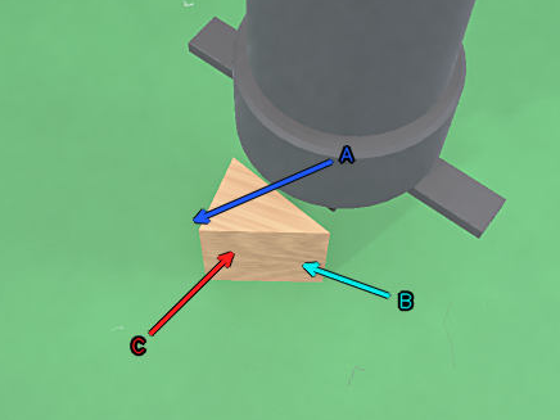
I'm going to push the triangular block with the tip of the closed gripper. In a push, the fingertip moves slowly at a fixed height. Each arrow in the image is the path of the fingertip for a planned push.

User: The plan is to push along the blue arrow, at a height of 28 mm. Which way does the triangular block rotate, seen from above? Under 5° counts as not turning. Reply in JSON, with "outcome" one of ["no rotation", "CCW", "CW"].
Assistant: {"outcome": "CCW"}
